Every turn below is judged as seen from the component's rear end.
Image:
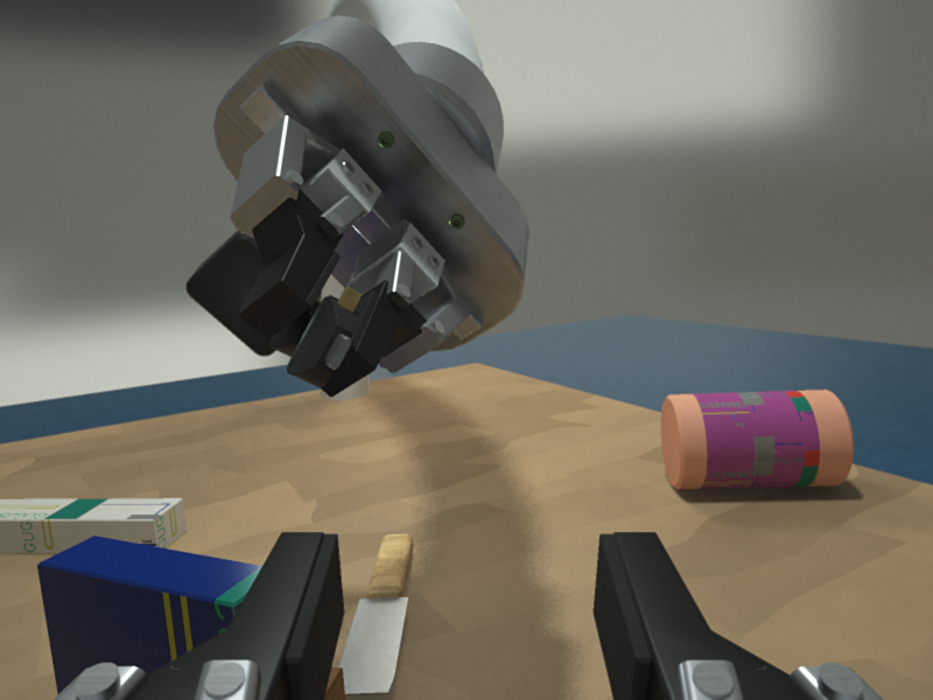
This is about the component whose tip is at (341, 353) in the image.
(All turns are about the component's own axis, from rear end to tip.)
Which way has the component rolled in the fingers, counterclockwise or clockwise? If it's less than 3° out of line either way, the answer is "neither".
Clockwise
